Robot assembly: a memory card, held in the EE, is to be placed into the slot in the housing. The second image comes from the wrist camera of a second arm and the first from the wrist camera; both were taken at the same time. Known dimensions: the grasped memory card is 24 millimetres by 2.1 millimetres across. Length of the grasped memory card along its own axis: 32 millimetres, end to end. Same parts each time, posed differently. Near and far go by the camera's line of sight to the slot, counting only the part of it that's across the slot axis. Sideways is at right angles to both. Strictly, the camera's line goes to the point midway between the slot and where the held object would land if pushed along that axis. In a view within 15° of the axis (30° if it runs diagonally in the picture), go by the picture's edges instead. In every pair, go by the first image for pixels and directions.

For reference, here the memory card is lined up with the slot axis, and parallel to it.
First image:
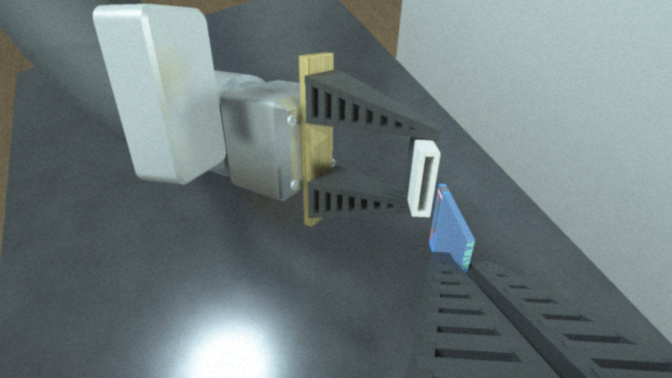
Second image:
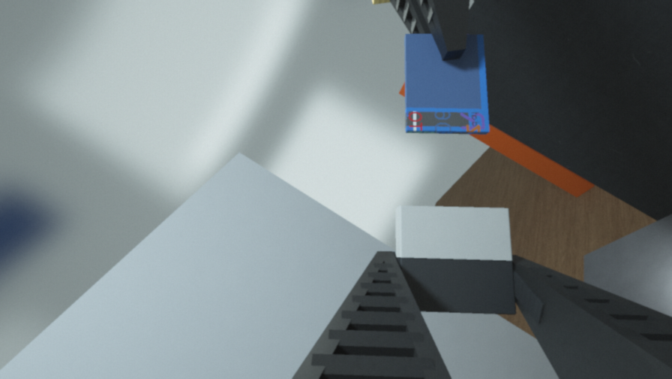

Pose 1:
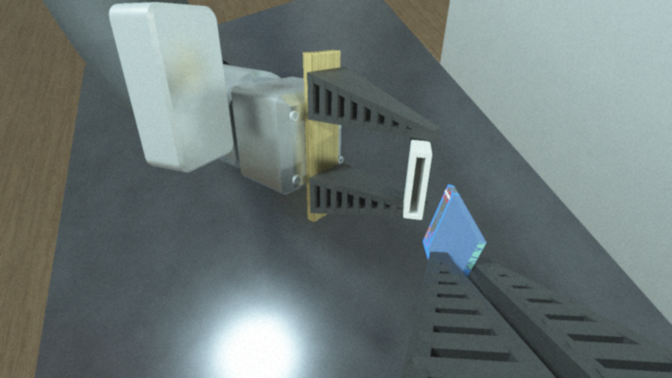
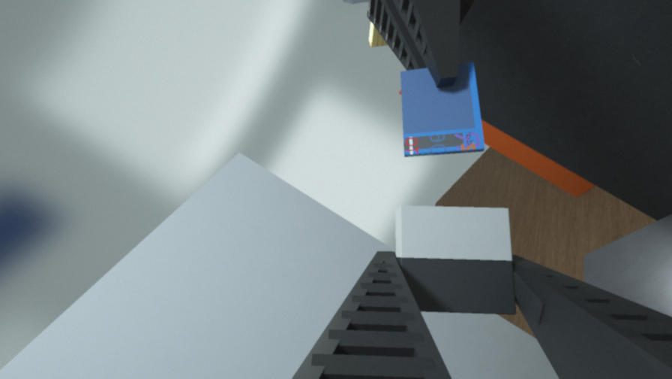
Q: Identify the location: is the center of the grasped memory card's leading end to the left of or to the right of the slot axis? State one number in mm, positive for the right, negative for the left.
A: +7

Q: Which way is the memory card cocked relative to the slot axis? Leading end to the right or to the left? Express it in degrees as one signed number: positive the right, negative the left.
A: -8

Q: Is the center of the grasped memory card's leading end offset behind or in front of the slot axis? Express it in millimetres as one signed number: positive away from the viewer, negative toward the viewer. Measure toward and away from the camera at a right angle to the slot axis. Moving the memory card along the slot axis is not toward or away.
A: +2

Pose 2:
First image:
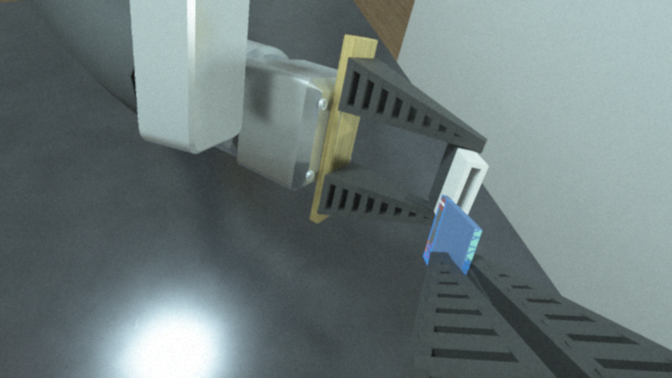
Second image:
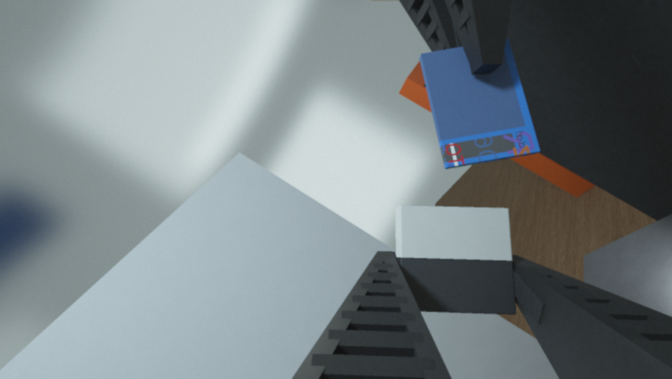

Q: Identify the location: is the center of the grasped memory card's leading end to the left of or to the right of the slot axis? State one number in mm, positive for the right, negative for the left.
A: -13

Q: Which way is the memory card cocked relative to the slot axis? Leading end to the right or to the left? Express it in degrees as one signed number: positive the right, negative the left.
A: -6

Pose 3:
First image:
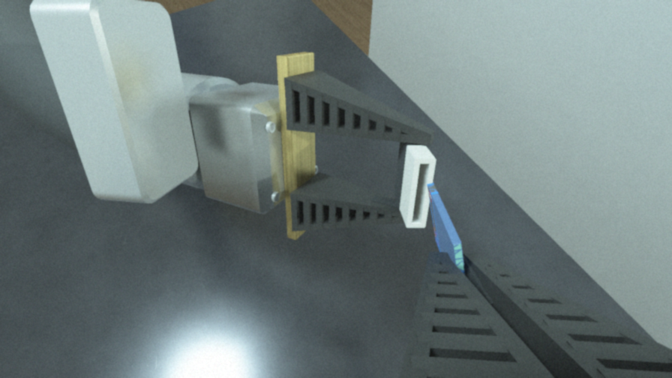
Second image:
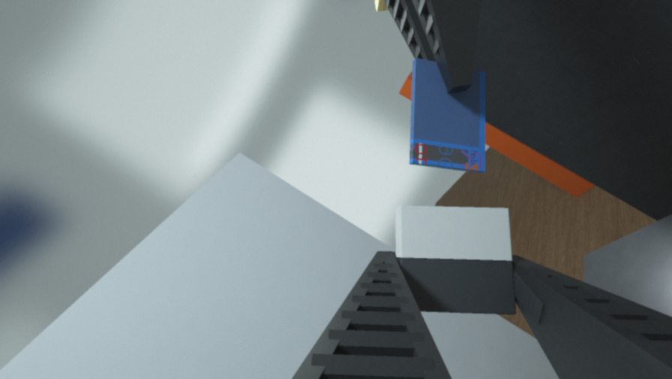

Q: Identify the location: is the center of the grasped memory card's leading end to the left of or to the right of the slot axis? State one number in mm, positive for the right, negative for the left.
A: +1

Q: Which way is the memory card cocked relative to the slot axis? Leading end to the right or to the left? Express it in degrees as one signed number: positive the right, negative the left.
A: +4

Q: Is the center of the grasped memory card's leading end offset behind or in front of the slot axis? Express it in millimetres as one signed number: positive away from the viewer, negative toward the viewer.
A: +1
